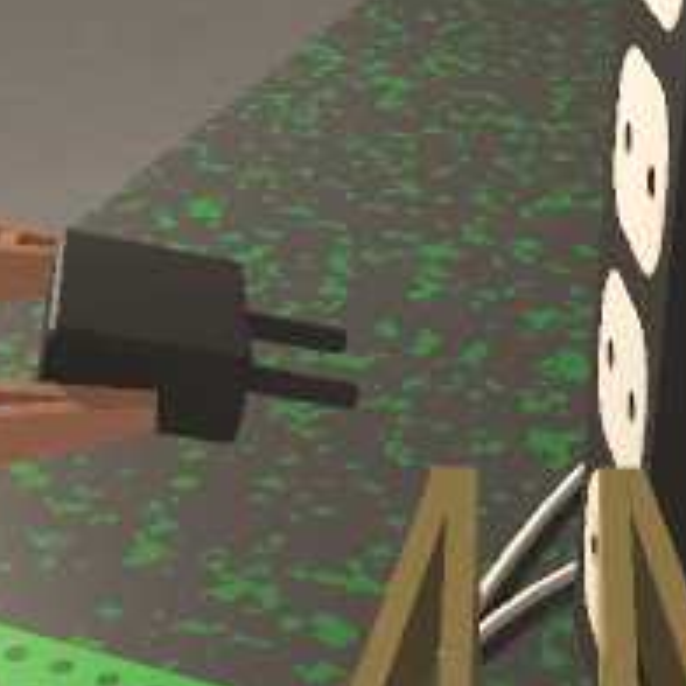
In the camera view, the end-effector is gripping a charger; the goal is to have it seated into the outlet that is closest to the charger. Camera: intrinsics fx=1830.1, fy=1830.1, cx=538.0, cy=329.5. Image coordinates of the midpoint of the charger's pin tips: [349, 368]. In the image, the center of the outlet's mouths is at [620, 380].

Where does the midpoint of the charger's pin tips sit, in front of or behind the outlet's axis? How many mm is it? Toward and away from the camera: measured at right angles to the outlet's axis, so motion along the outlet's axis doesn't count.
Unclear from this view: somewhere between 11 mm in front and 2 mm behind. A closer look or another angle would help.

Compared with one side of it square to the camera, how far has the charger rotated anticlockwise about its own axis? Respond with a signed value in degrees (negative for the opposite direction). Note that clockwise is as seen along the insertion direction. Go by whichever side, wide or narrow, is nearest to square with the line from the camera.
-26

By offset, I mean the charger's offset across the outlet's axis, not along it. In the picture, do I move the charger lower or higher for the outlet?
Move it lower in the picture.

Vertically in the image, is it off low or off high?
High

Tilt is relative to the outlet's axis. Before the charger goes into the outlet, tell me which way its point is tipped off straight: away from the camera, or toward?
Away

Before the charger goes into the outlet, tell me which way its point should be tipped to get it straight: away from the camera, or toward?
Toward

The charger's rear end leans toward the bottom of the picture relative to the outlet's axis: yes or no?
no

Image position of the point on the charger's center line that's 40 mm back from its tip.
[101, 325]

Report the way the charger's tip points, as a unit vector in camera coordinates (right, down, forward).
[0.94, 0.17, 0.29]

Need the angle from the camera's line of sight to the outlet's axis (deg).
79°

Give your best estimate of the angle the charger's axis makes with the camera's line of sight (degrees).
79°

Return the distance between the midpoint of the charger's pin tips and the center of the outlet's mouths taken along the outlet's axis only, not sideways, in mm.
46 mm

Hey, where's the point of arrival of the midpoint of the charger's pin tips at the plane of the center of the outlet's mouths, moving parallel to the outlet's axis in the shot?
[623, 363]

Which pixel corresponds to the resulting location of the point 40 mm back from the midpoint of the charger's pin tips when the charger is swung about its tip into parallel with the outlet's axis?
[98, 373]
